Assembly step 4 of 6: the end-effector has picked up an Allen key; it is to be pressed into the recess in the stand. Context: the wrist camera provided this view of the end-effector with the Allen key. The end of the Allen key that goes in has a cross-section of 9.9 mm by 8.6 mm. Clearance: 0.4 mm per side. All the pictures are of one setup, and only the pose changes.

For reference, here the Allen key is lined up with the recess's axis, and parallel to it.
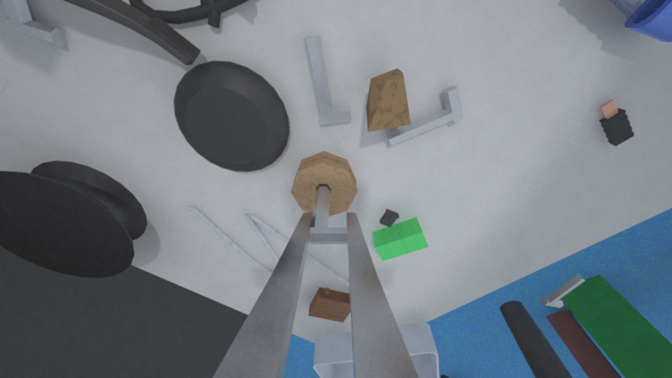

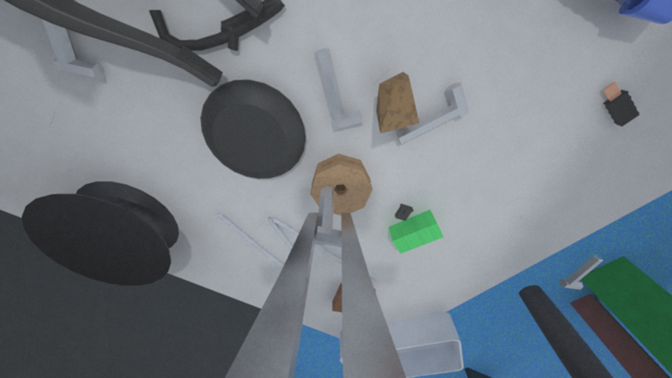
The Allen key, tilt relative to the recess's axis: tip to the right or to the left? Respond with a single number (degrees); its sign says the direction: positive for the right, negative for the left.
1

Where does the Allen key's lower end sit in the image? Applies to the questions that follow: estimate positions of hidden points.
[327, 190]

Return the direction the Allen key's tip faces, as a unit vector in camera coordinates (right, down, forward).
[0.00, -0.56, 0.83]

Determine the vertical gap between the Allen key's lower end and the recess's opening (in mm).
11 mm

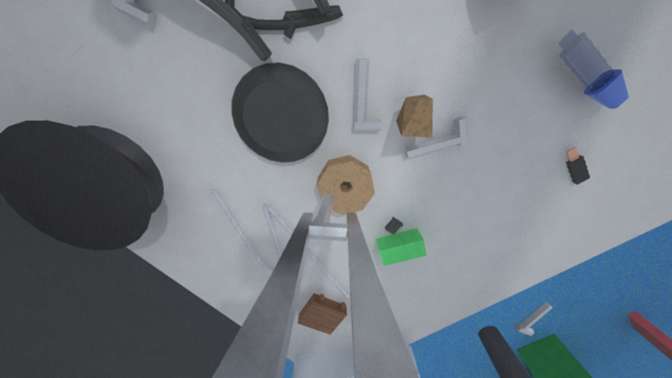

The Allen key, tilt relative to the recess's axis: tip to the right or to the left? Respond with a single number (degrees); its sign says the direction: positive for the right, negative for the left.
6

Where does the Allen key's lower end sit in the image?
[328, 197]

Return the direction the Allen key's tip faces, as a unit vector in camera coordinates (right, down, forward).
[0.08, -0.38, 0.92]

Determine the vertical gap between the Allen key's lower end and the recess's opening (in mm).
23 mm
